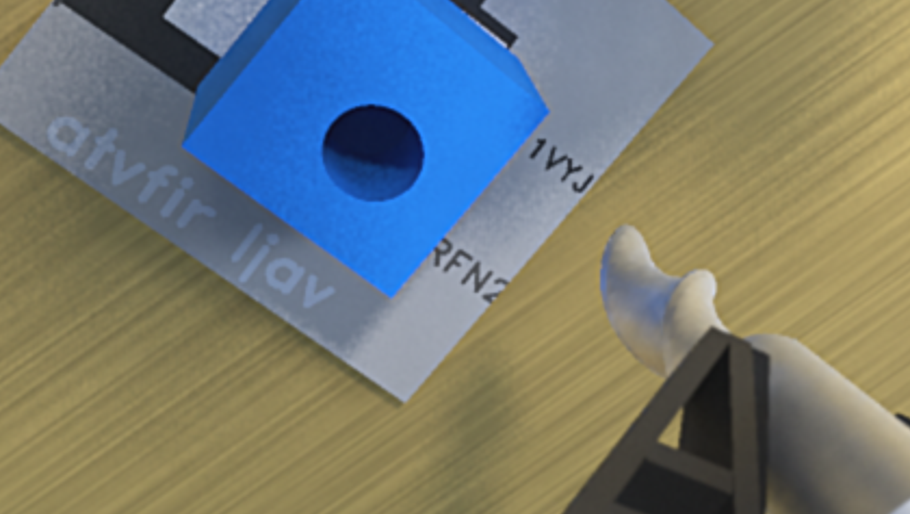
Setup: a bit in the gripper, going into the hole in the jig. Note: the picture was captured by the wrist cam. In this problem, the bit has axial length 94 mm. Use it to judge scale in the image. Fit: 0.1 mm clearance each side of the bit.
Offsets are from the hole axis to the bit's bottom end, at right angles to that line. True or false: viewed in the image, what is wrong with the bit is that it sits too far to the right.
True
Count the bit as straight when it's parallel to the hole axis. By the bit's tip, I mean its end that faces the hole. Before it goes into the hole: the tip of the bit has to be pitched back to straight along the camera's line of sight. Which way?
Toward the lens
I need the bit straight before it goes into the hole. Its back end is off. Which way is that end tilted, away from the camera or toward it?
Toward the camera.
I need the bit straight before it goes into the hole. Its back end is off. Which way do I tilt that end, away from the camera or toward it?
Away from the camera.
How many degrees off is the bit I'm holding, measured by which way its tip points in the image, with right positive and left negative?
-4°
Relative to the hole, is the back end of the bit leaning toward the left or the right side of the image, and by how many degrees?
Toward the right side, 4 degrees
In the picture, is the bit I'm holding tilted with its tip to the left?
Yes
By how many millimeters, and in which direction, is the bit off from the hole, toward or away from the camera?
16.5 mm away from the camera
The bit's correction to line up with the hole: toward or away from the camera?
Toward
